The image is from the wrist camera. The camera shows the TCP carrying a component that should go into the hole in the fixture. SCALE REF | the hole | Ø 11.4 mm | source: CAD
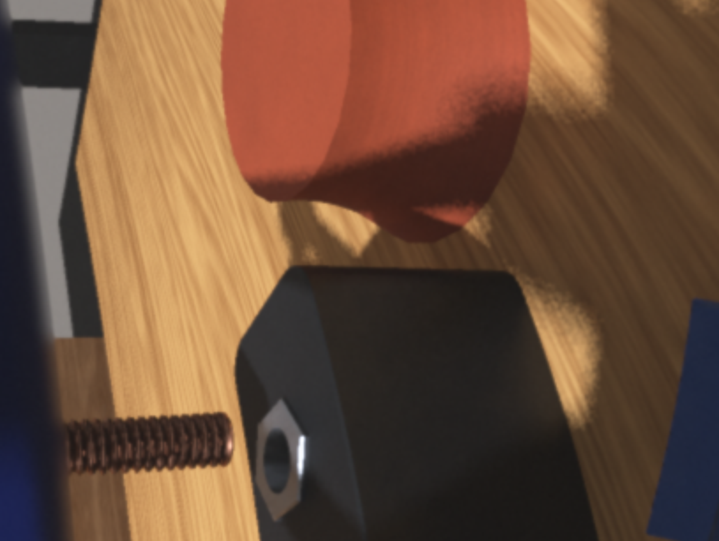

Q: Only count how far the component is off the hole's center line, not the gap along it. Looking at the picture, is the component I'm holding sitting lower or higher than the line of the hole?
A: higher

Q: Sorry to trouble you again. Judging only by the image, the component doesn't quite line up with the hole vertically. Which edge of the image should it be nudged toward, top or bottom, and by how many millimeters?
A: Bottom, 4 mm

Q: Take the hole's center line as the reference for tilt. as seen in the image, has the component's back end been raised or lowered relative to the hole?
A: it's been lowered.

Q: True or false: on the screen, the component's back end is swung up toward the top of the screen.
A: False

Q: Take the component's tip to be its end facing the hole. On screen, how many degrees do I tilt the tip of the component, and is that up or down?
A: 1.8°, down

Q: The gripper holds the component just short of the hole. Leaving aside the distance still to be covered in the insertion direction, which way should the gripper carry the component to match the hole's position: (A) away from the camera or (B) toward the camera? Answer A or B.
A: B
